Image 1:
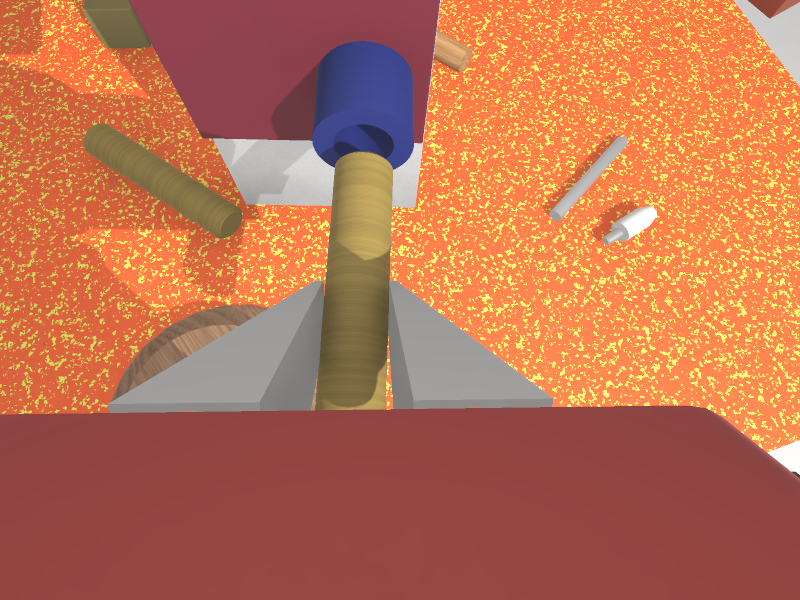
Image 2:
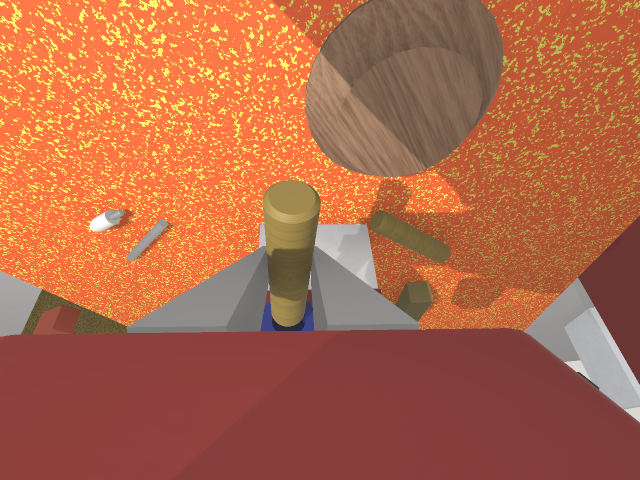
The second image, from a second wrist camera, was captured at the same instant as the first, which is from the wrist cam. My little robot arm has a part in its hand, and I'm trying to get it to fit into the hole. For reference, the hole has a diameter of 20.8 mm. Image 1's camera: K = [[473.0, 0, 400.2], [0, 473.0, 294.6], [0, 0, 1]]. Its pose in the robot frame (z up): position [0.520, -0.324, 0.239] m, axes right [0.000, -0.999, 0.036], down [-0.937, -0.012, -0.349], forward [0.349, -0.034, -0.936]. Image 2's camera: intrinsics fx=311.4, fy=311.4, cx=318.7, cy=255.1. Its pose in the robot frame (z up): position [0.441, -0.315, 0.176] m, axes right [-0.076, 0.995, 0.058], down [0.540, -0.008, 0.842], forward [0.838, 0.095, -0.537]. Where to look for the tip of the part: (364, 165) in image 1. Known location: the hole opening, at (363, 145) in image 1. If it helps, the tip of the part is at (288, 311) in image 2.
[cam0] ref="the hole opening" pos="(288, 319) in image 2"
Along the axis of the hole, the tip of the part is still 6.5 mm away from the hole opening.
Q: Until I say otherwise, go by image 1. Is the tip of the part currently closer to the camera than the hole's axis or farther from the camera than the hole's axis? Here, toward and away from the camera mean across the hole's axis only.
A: Farther
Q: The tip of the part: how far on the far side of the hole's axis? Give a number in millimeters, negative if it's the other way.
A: 2.3
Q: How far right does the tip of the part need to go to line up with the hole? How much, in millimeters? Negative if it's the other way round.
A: -0.5
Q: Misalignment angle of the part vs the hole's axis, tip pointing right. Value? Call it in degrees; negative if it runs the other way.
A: 1
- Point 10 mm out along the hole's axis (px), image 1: (362, 170)
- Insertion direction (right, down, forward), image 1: [0.00, -0.94, 0.35]
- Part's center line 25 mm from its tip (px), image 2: (288, 293)
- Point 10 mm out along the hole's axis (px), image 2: (288, 313)
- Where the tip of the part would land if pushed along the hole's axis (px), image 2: (288, 315)
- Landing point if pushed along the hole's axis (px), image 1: (364, 149)
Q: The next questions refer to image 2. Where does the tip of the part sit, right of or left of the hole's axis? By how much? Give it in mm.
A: 0.4 mm left
